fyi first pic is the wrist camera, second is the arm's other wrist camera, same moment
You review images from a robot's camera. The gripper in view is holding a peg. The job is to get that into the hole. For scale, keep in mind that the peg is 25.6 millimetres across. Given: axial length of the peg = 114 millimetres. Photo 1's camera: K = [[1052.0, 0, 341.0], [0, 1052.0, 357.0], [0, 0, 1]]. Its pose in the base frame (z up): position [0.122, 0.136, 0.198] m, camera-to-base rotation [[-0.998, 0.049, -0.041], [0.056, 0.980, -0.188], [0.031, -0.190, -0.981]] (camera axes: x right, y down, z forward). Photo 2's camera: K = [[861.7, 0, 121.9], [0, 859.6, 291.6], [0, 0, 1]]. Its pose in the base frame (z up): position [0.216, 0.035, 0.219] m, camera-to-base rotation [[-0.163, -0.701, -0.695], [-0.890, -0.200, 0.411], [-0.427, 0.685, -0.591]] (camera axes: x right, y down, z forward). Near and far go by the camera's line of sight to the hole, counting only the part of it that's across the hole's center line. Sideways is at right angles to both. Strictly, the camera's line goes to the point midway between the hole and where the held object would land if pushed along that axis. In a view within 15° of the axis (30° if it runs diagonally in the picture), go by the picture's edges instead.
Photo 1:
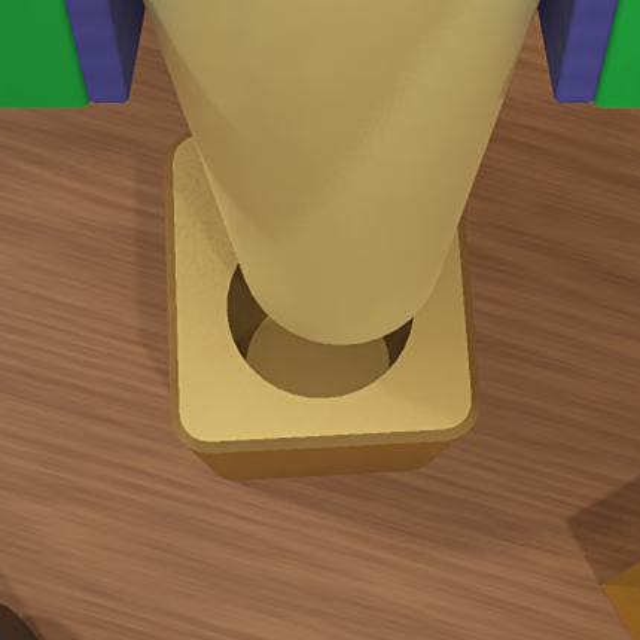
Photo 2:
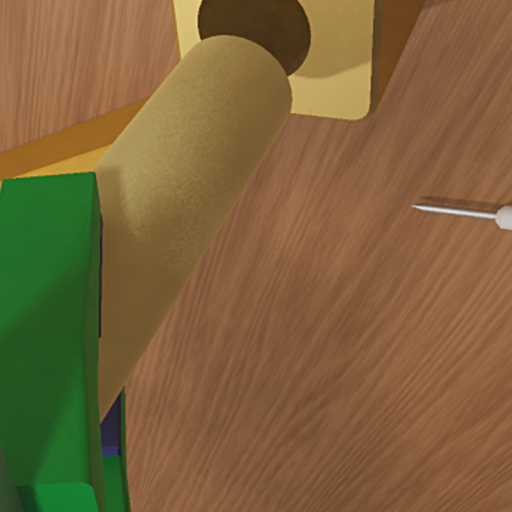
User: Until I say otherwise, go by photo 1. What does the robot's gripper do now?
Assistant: Move the peg 0.002 m left and 0.003 m toward the bottom of the picture. Then guide it straight in.
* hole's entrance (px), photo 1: [320, 305]
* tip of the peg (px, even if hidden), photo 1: [341, 248]
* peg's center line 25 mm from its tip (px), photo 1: [341, 182]
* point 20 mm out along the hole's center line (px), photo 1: [322, 267]
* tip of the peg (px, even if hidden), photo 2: [237, 86]
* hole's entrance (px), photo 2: [252, 31]
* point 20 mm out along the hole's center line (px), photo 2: [220, 79]
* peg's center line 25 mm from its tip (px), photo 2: [191, 151]
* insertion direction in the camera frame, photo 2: [0.43, -0.68, 0.59]
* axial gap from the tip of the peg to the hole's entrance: 0.018 m
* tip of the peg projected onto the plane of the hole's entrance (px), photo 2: [265, 42]
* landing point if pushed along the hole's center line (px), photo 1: [337, 285]

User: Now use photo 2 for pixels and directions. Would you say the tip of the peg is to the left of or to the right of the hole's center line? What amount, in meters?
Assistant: right, 0.004 m

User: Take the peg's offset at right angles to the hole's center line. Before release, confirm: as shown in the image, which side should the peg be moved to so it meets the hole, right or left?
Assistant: Left

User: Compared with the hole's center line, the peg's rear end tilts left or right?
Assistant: left
